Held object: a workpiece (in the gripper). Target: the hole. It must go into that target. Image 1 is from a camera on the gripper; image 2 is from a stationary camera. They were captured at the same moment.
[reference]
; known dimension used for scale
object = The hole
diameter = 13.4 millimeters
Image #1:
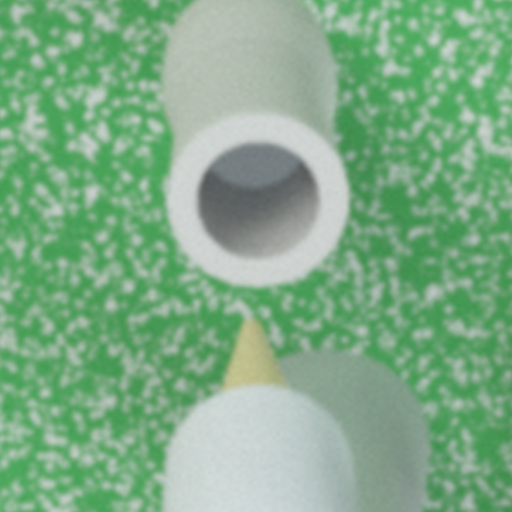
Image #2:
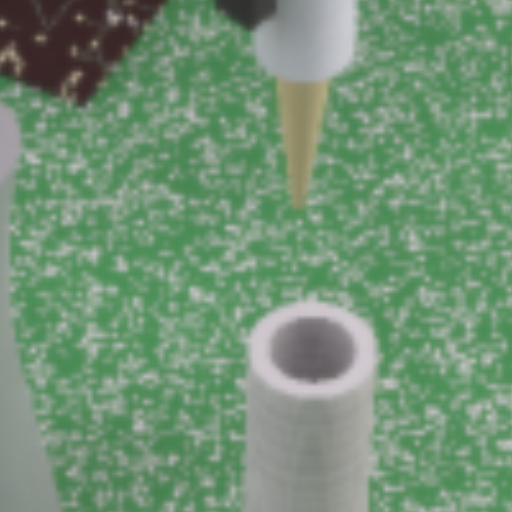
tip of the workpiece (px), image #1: (251, 328)
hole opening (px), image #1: (258, 201)
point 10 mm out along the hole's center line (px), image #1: (260, 227)
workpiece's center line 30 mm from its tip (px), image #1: (258, 464)
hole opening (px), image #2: (312, 349)
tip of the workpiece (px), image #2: (297, 204)
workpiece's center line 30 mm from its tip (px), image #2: (303, 53)
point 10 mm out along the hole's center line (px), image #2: (314, 303)
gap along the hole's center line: 26.7 mm
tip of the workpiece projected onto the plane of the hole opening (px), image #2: (293, 329)
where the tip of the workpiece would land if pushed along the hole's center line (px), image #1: (247, 244)
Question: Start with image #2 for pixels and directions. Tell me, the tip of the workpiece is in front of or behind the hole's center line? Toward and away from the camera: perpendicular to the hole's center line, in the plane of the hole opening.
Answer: behind
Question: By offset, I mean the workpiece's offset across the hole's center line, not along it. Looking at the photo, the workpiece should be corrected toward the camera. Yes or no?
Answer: Yes
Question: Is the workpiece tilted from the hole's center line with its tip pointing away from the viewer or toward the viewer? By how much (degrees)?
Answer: 0 degrees
